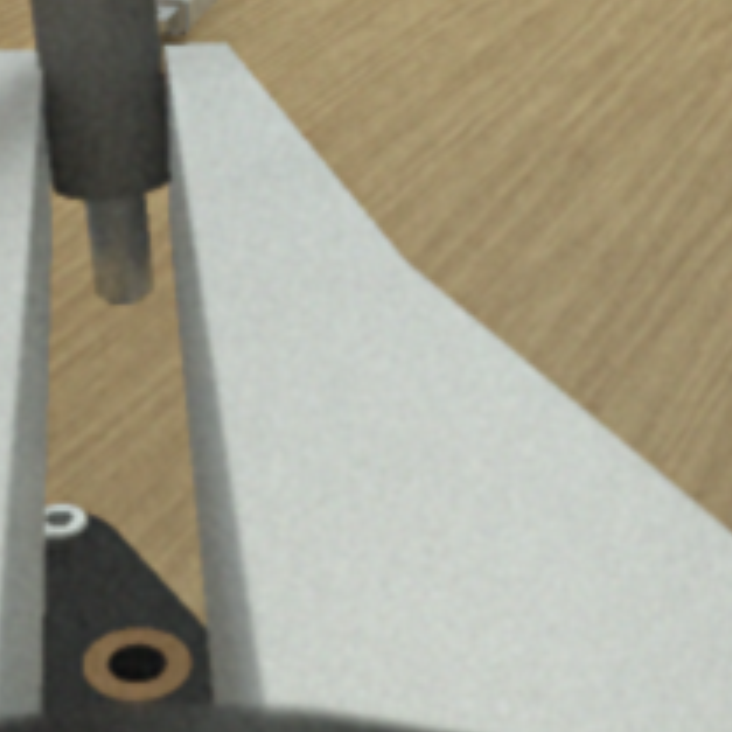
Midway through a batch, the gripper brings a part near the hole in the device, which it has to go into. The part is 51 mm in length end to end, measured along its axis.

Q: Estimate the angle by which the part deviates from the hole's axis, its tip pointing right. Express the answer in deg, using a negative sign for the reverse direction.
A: 4
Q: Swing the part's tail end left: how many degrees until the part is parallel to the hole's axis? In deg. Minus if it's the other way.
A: -4
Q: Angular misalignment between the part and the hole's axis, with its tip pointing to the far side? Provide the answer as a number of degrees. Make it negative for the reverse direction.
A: -6
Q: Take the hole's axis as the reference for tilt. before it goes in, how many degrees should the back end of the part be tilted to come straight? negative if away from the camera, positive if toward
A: +6°
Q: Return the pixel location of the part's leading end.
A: (126, 297)
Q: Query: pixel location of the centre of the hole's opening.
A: (137, 663)
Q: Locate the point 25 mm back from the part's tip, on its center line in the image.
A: (96, 26)
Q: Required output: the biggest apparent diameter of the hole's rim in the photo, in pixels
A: 61 px
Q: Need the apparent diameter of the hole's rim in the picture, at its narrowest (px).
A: 40 px
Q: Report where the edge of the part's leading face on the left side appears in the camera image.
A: (104, 299)
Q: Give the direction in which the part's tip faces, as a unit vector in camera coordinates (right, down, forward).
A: [0.10, 0.97, 0.22]
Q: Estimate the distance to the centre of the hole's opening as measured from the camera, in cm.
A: 18.5 cm
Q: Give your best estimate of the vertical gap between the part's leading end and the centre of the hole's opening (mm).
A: 39.7 mm
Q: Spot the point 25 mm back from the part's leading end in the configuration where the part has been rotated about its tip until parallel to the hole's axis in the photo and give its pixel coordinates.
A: (117, 34)
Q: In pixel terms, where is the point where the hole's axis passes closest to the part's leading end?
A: (125, 297)
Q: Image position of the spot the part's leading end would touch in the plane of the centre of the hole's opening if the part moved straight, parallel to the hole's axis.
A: (137, 663)
